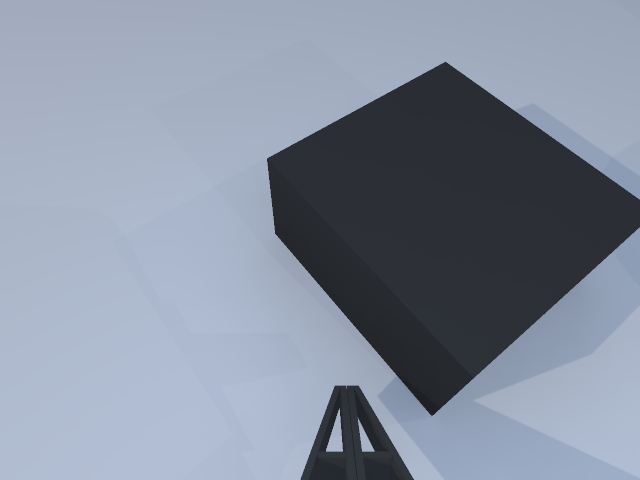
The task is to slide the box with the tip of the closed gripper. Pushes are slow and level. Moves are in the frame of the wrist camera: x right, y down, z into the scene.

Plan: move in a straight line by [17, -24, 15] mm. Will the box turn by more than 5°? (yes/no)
no

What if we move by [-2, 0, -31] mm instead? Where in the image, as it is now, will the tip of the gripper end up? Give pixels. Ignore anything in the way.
[343, 448]

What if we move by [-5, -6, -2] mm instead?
[327, 375]

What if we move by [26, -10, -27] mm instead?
[478, 390]
